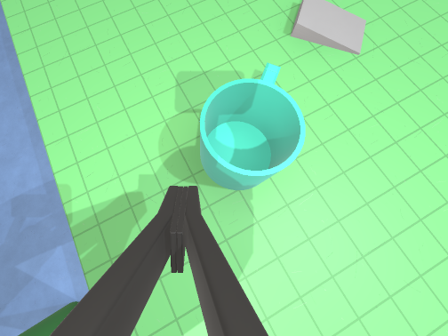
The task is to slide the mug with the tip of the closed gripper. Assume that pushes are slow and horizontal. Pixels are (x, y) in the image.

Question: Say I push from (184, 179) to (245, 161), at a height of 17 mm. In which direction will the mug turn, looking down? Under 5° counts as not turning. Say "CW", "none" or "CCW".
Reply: CCW
